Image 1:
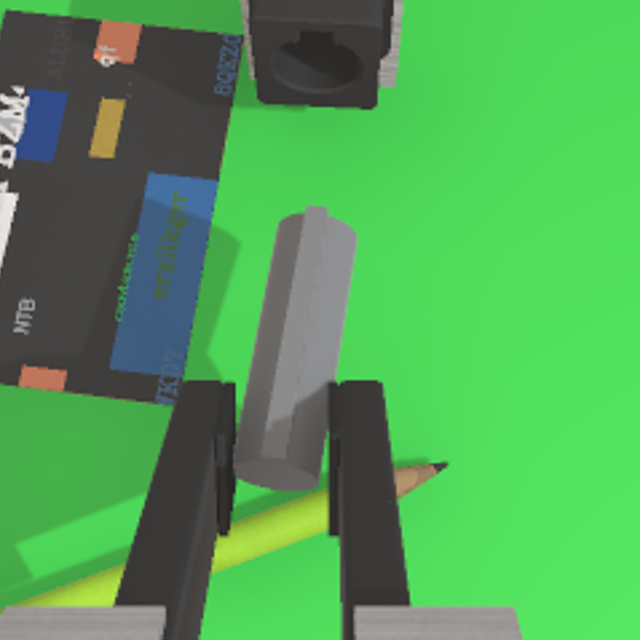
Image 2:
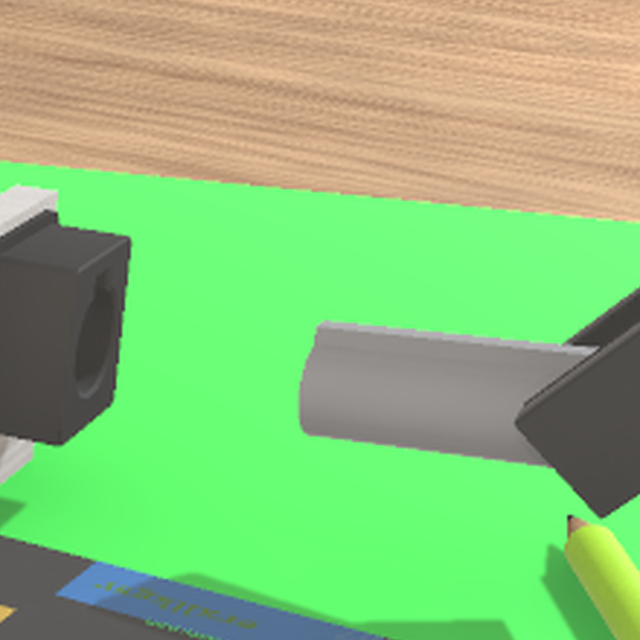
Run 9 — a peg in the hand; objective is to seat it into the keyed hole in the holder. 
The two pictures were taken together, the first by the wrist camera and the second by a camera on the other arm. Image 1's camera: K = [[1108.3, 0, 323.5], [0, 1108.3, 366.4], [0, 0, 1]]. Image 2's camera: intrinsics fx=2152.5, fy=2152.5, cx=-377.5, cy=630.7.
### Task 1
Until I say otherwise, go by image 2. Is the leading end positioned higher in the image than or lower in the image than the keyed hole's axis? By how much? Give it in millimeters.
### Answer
lower, 0.7 mm
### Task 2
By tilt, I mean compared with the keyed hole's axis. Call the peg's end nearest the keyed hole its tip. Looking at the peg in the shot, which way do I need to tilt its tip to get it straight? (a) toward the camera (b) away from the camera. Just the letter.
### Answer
a
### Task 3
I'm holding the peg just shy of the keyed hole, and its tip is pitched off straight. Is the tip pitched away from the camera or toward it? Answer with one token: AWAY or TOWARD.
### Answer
AWAY
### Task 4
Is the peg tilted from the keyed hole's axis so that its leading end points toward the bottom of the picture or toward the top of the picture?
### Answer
down
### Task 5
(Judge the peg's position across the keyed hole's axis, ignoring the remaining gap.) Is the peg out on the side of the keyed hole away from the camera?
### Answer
Yes
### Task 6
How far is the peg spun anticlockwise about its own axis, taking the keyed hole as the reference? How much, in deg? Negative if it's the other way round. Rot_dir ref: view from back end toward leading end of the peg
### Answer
-1
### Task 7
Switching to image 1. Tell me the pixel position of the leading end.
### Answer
(317, 234)
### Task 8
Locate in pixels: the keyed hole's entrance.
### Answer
(316, 67)
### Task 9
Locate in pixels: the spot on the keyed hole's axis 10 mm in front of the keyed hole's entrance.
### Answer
(312, 113)
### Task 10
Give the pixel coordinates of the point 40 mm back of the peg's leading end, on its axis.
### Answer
(281, 439)
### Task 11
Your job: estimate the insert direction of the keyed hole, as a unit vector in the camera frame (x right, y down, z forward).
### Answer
[0.07, -0.95, 0.31]
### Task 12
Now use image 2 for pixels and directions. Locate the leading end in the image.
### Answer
(316, 386)
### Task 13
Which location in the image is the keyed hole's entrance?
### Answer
(96, 341)
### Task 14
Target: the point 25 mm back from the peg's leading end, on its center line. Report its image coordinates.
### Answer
(486, 407)
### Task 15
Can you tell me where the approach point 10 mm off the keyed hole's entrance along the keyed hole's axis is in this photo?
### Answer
(158, 352)
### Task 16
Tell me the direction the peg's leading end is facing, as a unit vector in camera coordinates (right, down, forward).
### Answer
[-0.80, -0.18, 0.58]
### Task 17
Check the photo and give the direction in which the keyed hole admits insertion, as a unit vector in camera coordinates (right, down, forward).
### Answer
[-0.85, -0.24, 0.47]
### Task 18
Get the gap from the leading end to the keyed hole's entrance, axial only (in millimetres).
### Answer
34.0 mm
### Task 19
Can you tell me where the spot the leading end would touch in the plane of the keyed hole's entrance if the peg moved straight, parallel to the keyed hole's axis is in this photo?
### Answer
(101, 346)
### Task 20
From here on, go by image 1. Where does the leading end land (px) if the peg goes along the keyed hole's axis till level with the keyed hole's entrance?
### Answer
(329, 72)
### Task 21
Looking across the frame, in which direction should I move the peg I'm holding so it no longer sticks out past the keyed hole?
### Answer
To the left.
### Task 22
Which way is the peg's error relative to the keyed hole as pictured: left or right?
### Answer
Right
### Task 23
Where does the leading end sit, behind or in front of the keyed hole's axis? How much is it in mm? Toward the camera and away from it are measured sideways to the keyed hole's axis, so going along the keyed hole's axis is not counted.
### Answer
behind, 1.5 mm
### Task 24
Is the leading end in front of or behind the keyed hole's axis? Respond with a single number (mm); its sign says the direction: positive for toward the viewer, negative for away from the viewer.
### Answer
-1.5
